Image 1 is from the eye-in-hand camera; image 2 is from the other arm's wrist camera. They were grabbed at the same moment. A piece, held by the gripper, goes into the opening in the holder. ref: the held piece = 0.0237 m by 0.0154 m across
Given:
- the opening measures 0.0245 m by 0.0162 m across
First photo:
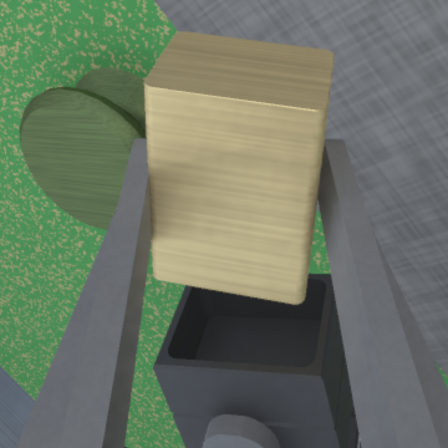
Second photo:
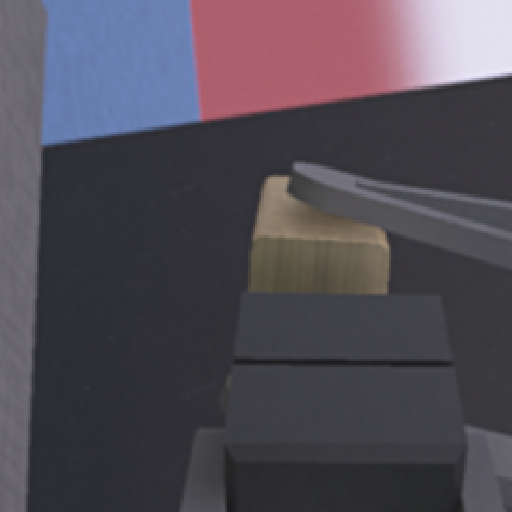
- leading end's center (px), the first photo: (236, 252)
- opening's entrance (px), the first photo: (249, 317)
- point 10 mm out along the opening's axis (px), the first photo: (235, 273)
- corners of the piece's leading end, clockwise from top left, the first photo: (179, 206), (314, 228), (303, 306), (150, 279)
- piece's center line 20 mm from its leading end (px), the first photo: (240, 155)
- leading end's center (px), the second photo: (314, 339)
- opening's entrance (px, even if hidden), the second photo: (337, 405)
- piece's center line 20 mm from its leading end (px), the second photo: (313, 289)
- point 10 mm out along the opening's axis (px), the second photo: (335, 350)
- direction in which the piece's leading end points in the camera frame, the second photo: [0.09, 0.23, -0.97]
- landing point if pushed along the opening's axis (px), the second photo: (313, 404)
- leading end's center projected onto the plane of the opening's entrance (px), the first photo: (252, 304)
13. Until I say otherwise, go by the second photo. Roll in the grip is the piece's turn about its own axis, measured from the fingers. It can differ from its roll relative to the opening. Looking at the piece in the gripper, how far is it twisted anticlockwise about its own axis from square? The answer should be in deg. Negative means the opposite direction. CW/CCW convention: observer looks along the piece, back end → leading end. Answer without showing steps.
-13
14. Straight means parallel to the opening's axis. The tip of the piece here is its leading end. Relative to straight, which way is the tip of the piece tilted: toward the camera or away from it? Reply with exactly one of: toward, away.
toward
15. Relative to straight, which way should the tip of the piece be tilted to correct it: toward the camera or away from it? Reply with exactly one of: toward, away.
away
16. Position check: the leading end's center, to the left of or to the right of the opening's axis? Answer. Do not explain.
left
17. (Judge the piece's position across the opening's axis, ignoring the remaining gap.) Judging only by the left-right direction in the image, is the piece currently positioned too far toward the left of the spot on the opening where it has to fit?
Yes
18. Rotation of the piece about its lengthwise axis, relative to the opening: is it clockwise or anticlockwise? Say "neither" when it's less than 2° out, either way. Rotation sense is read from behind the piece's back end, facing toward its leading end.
anticlockwise
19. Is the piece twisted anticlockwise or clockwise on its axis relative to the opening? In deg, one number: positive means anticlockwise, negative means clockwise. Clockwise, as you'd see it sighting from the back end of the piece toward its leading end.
3
